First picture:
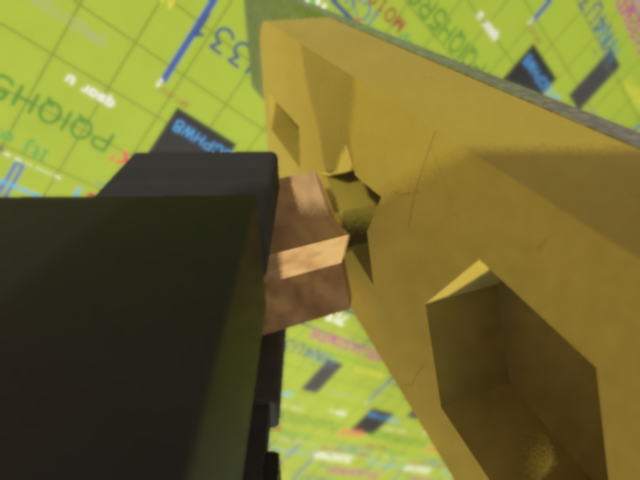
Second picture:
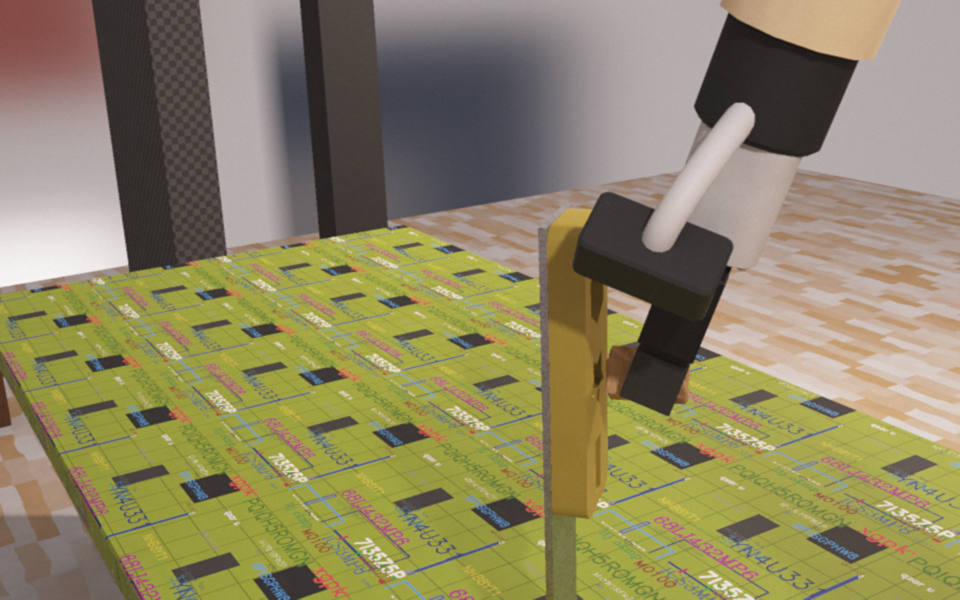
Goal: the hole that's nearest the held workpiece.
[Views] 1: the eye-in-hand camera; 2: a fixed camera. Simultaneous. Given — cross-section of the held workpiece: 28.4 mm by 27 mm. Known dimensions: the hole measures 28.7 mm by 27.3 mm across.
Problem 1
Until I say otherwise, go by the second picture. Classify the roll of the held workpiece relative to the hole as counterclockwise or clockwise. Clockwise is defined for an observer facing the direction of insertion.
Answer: counterclockwise
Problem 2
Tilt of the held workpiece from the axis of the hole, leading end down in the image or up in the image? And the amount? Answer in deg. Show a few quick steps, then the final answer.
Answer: Leading end at [608, 373]
30 mm back along its center line: [666, 376]
If it were straight, that would be at [666, 377]
The difference has a component of 1.1 px up in the image
At about 1.96 px/mm, that's 1.1 / 1.96 = 0.6 mm
Its rear end leans asin(0.6 / 30) = 1° that way, so its leading end points down in the image
Final answer: down, 1°
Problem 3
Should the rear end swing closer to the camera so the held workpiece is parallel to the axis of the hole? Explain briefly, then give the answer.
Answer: If it were straight, the held workpiece would be seen about 79° from end-on
It's seen about 82° from end-on
Its rear end leans 82 - 79 = 3° farther from the camera, so its leading end points closer to the camera
Final answer: yes
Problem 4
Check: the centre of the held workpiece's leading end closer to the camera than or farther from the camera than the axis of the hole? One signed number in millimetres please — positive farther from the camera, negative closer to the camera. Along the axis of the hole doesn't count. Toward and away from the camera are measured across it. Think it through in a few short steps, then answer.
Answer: The second picture: leading end at [608, 373], hole at [597, 379]
The first picture: leading end at [331, 240], hole at [347, 208]
Let g be the gap along the axis, d the offset away from the second picture's camera, and s the offset downward in the second picture
s ≈ -3.9 mm
In the second picture it looks 5.1 mm out along the axis: 0.98 g + 0.2 d = 5.1
In the first picture it looks 5.9 mm across the axis (down is positive): 0.57 d - 0.82 s = 5.9
Solving: g = 4.2 mm, d = 4.7 mm
Final answer: 4.7
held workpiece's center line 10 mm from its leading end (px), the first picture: [286, 251]
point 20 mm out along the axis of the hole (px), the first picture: [253, 226]
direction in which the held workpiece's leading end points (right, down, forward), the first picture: [0.94, -0.24, 0.25]
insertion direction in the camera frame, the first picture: [0.94, -0.20, 0.28]
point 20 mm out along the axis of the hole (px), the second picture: [636, 383]
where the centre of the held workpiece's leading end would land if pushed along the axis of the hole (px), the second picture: [600, 372]
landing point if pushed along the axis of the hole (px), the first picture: [350, 236]
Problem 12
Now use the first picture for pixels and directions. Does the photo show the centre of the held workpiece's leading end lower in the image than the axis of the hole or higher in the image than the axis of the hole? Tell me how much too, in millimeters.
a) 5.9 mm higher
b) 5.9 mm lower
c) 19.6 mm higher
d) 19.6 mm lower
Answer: b
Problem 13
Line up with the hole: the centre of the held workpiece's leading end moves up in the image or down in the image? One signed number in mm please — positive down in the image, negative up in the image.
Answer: -5.9
